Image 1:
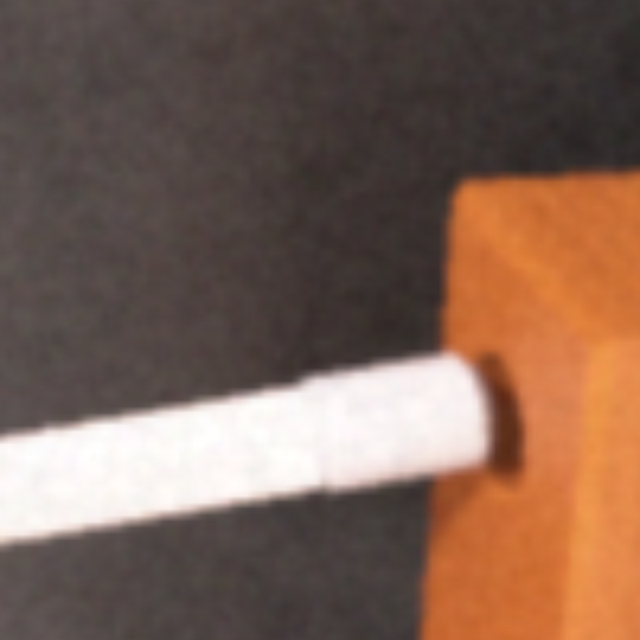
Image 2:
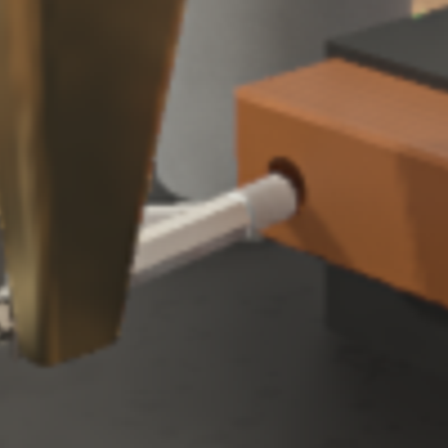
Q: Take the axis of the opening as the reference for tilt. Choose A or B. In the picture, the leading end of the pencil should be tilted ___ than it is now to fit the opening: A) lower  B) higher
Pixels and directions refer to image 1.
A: A

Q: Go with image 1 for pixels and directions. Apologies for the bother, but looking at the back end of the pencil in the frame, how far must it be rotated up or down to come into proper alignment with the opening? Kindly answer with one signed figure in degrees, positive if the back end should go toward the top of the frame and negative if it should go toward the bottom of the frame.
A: +6.8°

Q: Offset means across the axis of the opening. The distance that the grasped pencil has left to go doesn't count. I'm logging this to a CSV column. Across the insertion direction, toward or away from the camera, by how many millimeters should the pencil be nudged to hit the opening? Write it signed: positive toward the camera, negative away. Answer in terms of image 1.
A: 1.3

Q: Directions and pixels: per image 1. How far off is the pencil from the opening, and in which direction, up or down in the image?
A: 1.1 mm up

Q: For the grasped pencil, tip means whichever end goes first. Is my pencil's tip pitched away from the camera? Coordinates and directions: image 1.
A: No.

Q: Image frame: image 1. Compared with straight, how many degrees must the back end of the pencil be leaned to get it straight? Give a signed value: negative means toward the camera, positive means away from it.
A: -3.7°

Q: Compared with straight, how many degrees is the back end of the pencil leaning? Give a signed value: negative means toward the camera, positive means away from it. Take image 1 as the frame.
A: +3.7°
